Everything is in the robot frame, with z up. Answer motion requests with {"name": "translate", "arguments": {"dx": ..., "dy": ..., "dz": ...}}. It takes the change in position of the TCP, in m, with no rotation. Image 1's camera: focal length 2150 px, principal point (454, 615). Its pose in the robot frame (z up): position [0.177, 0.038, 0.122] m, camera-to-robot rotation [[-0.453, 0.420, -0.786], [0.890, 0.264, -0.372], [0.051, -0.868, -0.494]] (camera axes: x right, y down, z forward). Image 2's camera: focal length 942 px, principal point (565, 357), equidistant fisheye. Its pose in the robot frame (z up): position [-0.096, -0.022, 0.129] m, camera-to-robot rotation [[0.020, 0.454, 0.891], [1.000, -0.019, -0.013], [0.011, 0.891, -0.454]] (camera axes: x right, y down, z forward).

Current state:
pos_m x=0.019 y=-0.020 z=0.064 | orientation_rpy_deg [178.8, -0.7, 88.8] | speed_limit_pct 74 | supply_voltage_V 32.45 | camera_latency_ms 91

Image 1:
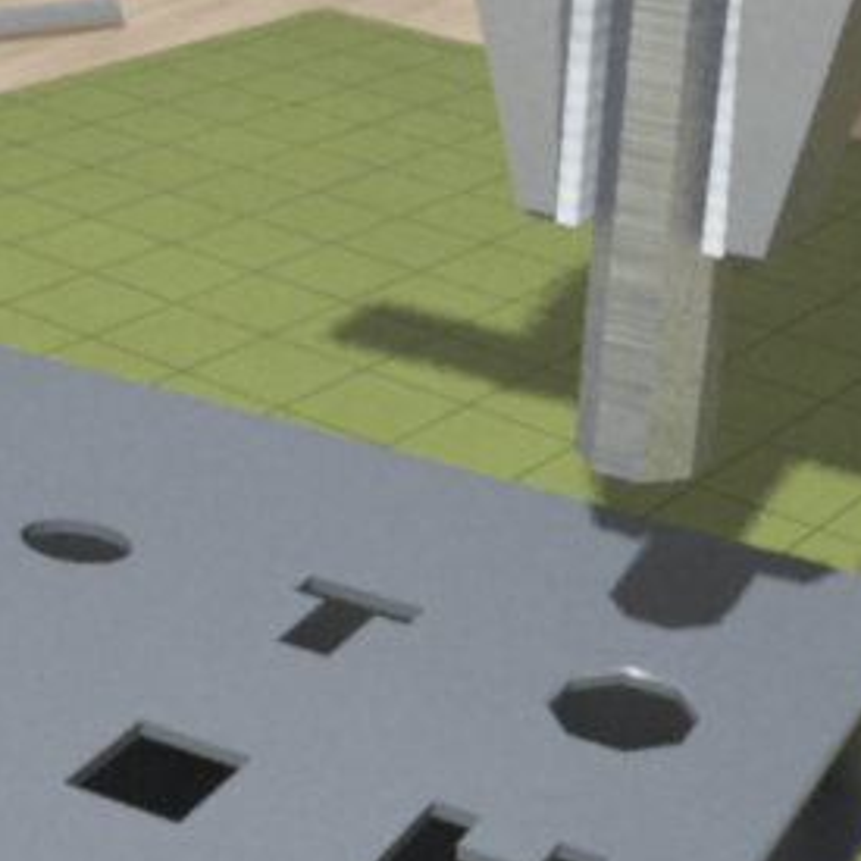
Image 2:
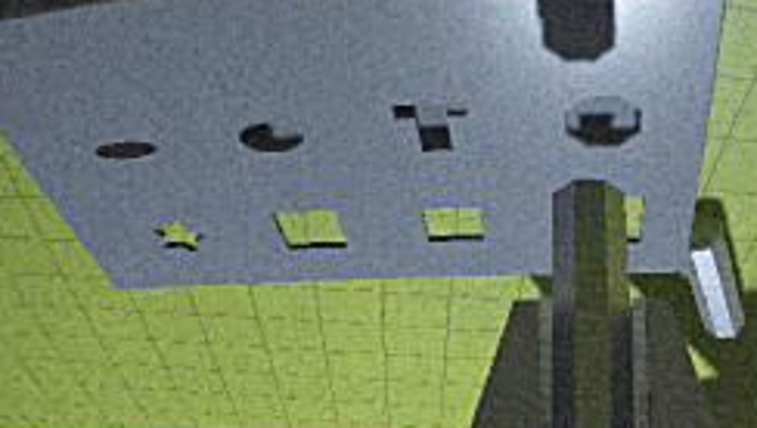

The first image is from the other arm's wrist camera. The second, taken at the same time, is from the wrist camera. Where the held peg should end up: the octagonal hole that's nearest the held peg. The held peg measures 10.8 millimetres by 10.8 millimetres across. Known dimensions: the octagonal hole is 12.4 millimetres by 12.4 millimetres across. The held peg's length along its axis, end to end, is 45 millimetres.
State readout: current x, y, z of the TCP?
x=0.019 y=-0.020 z=0.064
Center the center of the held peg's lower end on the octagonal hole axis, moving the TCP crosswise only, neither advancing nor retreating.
{"name": "translate", "arguments": {"dx": 0.006, "dy": 0.003, "dz": 0.000}}
